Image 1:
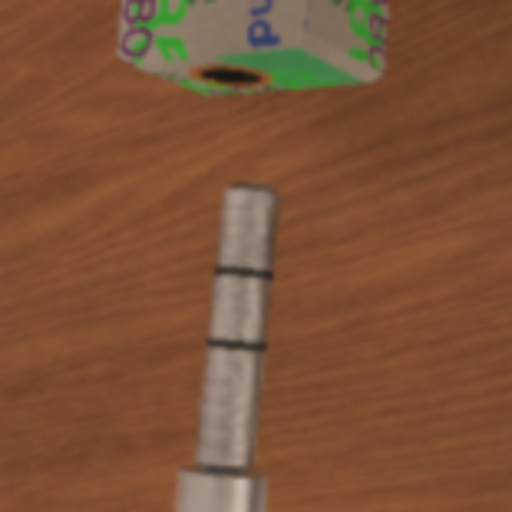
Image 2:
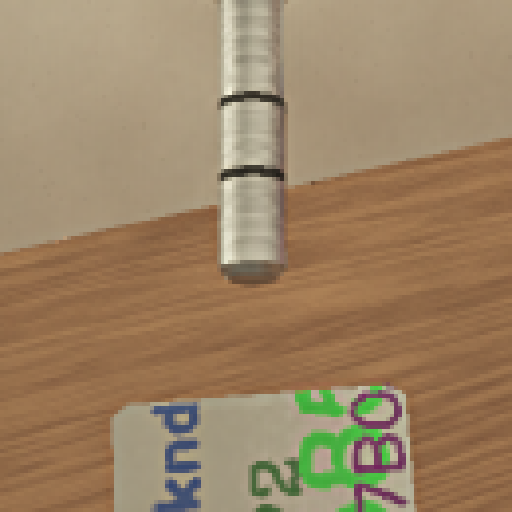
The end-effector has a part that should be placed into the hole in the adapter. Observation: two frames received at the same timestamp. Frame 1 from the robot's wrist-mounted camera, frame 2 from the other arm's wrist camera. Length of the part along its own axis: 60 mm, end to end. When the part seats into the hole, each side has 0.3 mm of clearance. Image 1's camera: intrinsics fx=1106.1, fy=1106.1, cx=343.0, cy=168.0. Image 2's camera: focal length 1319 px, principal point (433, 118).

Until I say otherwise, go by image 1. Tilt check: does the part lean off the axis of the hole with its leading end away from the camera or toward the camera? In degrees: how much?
toward, 1 degree
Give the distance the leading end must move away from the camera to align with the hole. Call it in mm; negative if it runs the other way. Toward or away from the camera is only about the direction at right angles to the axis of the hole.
+0.7
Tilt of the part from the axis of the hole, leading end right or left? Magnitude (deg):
right, 2 degrees
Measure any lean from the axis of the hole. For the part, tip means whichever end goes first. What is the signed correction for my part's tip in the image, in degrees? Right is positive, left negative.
-2°
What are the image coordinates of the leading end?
(253, 185)
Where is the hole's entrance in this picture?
(230, 76)
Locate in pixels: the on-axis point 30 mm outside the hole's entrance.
(209, 352)
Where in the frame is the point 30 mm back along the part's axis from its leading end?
(223, 471)
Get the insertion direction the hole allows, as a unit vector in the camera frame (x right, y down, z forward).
[0.06, -0.98, 0.17]
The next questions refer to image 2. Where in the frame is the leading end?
(252, 279)
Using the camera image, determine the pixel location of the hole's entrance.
(293, 405)
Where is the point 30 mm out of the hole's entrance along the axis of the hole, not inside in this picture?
(276, 92)
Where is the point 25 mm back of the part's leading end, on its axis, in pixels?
(251, 33)
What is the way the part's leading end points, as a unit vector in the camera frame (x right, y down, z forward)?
[0.05, 0.93, -0.36]
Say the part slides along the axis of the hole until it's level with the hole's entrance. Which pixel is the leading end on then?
(258, 410)
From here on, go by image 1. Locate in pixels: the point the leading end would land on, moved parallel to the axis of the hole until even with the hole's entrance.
(261, 77)
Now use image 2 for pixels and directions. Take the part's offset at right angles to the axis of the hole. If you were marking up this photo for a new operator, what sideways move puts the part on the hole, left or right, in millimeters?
Right, 3.1 mm
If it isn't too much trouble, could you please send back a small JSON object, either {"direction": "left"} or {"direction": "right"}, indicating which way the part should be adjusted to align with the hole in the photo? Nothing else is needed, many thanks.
{"direction": "right"}
